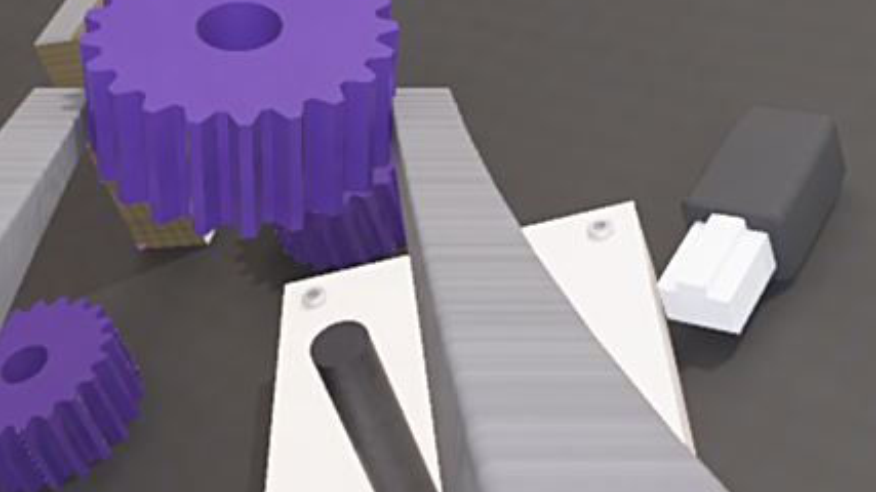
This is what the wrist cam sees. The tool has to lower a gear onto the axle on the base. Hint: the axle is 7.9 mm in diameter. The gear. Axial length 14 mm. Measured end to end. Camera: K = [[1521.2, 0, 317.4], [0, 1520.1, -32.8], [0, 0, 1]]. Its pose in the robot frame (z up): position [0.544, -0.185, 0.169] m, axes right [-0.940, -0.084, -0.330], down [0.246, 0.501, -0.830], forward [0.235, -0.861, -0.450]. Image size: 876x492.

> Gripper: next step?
Tilt the gear's upper end 17° to the left and 10° further from the camera, pivoting on its leading end. Move the gear 8 mm further from the camera. Then push it straight on.

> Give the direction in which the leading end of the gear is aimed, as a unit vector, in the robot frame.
[0.33, -0.04, -0.94]

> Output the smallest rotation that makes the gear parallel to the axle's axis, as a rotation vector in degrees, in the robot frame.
[2, 20, 0]

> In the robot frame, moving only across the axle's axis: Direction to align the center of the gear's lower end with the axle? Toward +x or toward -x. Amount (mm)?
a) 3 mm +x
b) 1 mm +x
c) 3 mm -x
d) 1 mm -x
a

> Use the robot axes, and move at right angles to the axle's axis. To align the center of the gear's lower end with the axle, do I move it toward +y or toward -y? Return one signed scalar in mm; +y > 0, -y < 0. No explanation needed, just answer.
-8
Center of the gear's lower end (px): (242, 134)
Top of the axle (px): (338, 342)
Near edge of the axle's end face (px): (347, 362)
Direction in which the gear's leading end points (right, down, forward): [0.00, 0.84, 0.54]

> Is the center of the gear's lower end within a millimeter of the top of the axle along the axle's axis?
No
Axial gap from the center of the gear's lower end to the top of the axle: 38 mm
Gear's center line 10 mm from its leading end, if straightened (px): (208, 58)
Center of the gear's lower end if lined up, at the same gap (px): (228, 97)
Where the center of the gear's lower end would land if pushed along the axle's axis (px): (356, 386)
